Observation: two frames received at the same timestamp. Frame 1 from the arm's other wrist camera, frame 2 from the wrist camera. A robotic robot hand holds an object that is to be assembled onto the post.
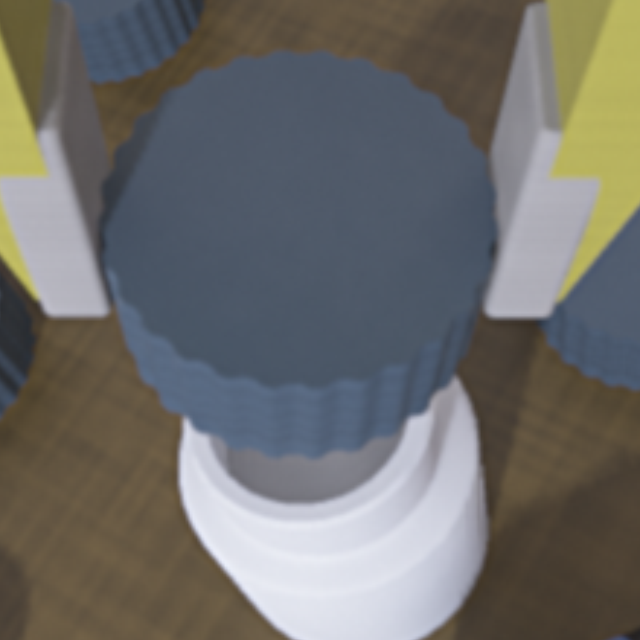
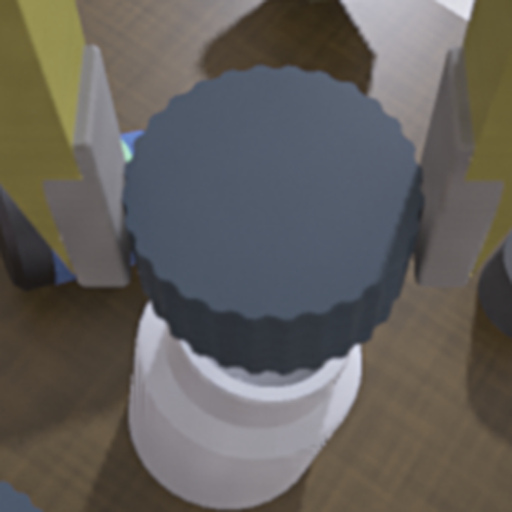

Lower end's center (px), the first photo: (298, 296)
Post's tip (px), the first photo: (306, 407)
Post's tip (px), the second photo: (265, 315)
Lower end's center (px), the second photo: (272, 253)
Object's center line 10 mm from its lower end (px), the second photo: (272, 217)
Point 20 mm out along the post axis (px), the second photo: (288, 260)
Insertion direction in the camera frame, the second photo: [-0.18, 0.39, 0.90]
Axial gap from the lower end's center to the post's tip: 25.7 mm
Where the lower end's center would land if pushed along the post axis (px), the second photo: (246, 325)
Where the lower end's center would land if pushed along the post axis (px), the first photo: (332, 388)
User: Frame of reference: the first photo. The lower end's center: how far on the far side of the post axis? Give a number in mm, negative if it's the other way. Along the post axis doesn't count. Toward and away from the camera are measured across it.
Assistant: 1.1
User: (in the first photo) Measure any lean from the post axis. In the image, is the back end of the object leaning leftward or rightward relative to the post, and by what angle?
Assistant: Rightward, 10°
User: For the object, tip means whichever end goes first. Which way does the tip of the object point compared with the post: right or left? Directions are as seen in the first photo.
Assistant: Left
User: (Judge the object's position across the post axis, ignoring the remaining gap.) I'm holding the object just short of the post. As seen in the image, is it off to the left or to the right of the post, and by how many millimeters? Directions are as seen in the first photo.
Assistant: To the right, 4.3 mm
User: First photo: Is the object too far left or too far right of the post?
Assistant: right
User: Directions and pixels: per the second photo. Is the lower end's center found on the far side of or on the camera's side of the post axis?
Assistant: Camera's side
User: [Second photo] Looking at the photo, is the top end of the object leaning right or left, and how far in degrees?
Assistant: Left, 10°
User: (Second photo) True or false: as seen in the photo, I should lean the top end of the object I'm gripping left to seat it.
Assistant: False
